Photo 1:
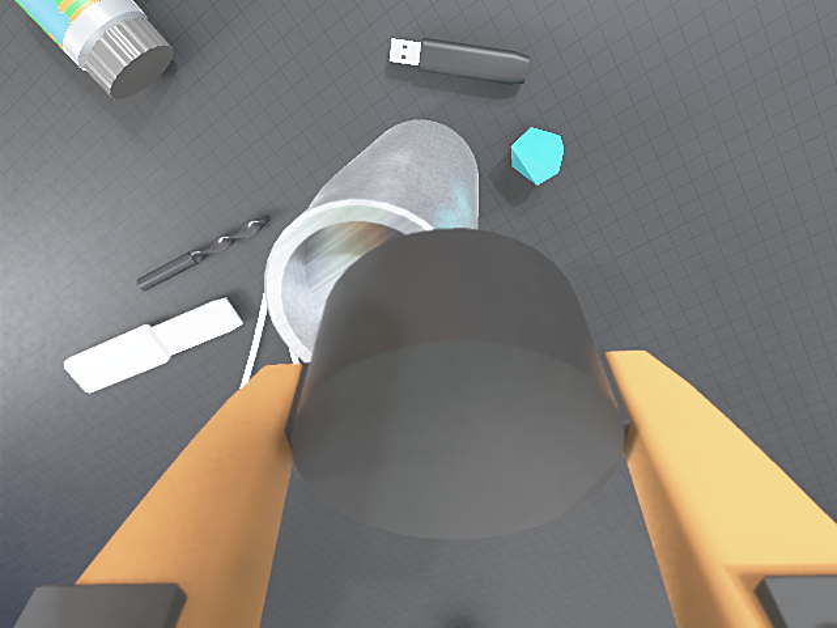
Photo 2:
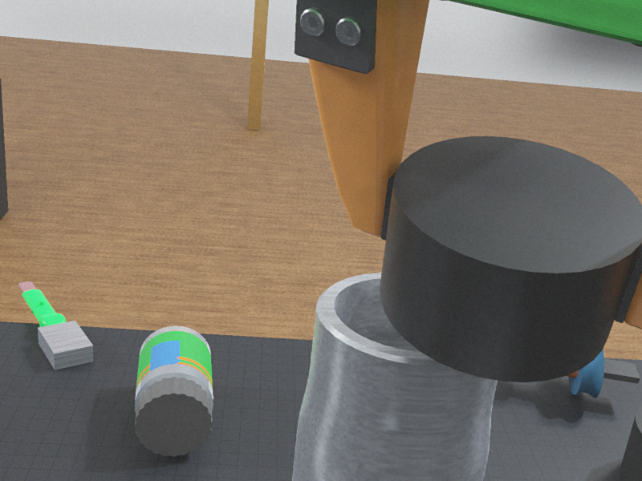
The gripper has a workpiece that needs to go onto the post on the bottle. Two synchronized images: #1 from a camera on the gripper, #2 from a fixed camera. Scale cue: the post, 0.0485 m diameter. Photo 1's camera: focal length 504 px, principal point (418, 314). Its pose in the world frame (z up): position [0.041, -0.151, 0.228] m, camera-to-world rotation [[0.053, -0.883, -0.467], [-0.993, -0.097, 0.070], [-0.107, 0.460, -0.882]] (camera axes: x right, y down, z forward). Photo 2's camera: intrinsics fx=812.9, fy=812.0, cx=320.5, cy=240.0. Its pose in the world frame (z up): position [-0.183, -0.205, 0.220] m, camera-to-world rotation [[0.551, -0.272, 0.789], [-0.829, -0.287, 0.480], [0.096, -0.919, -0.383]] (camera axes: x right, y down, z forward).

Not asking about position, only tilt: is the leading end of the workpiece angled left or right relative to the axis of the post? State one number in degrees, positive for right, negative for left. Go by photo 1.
-8
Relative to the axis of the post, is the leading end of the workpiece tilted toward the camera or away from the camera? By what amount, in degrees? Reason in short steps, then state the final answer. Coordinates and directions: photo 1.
Leading end at (449, 339)
20 mm back along its center line: (453, 415)
If it were straight, that would be at (444, 397)
The difference has a component of 16.8 px away from the camera
At about 4.57 px/mm, that's 16.8 / 4.57 = 3.7 mm
Its back end leans asin(3.7 / 20) = 11° that way, so its leading end points toward the camera
=> Toward, 11 deg
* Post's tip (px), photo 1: (364, 304)
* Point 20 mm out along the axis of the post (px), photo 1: (344, 349)
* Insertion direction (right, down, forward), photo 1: [0.11, -0.46, 0.88]
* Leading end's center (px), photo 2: (492, 300)
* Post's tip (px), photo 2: (411, 312)
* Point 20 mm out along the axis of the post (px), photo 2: (422, 239)
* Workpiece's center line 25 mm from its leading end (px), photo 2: (513, 213)
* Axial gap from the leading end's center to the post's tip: 10.8 mm
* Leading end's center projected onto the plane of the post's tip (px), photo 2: (484, 340)
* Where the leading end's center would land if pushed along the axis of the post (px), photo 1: (452, 315)
